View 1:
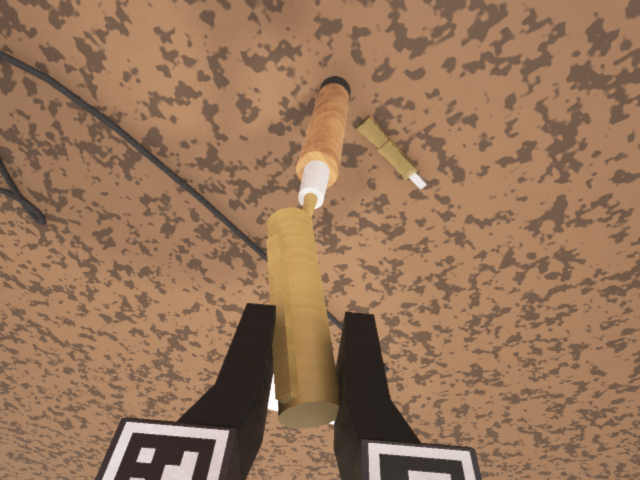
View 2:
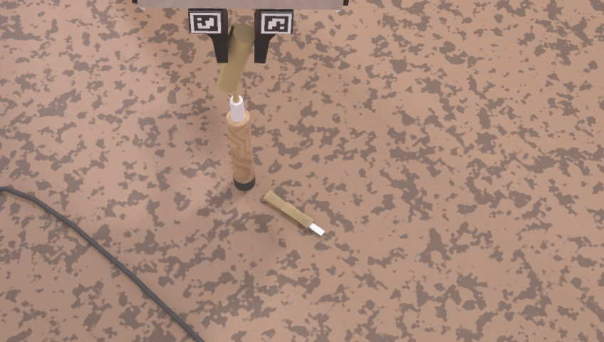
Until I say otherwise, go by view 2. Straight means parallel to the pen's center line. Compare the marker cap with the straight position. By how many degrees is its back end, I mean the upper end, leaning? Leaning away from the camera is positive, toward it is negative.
-8°
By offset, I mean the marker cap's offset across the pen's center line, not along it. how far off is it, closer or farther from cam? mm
farther, 1.2 mm
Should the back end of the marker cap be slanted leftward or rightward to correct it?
It should be slanted leftward.
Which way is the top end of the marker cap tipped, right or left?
It's tipped right.
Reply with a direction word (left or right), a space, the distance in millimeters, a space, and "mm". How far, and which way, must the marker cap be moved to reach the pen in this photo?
right 4.0 mm
